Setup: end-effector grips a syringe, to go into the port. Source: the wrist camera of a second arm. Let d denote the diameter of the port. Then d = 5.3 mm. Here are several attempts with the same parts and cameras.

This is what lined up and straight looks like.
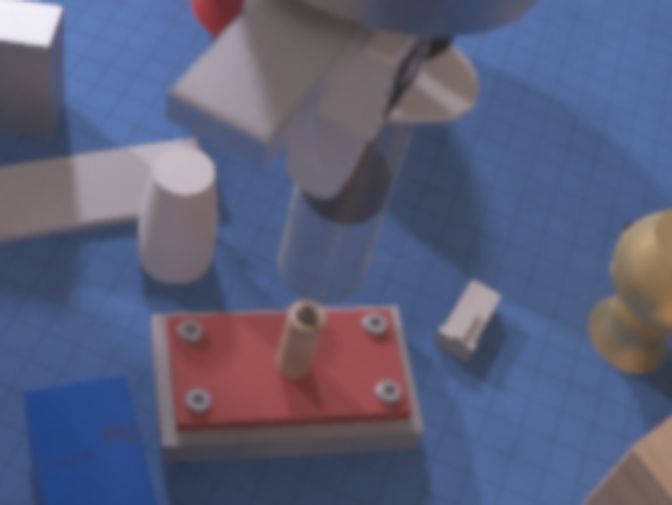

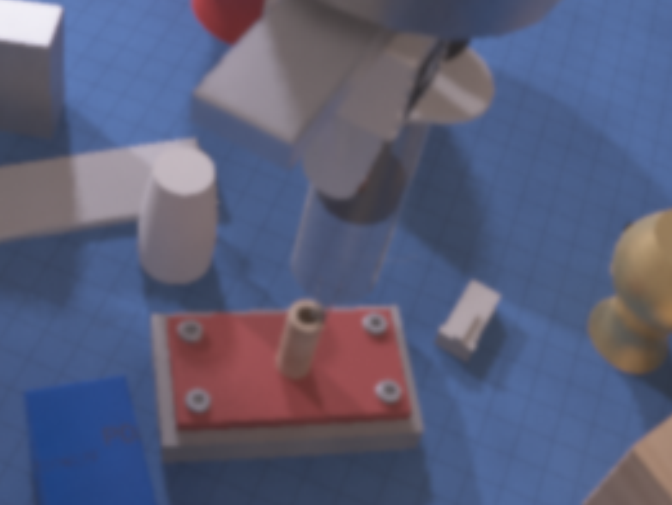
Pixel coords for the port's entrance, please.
[307, 315]
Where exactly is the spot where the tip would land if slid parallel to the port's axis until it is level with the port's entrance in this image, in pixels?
[320, 315]
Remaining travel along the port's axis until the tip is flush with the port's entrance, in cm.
0.02 cm

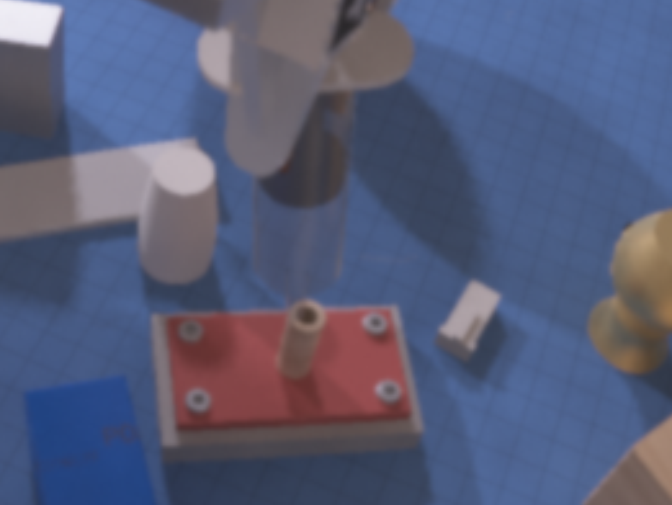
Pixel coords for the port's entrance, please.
[307, 315]
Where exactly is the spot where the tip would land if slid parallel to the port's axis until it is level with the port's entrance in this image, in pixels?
[292, 323]
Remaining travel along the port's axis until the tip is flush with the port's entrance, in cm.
0.40 cm

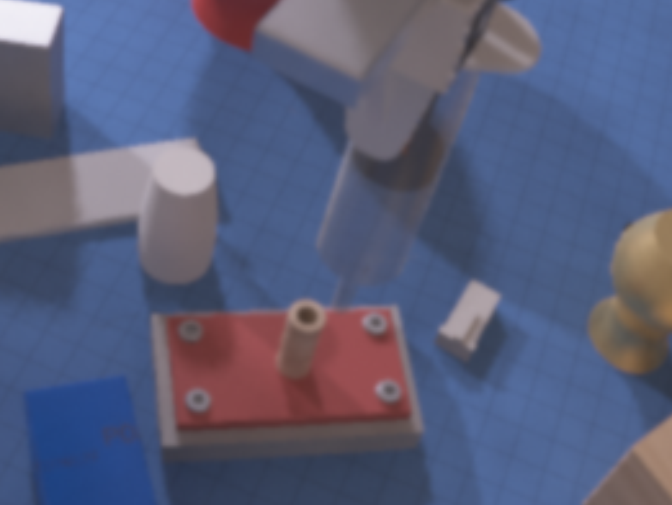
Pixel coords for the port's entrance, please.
[307, 315]
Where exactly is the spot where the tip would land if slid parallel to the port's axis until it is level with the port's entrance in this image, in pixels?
[332, 329]
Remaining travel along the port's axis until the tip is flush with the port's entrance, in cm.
0.91 cm
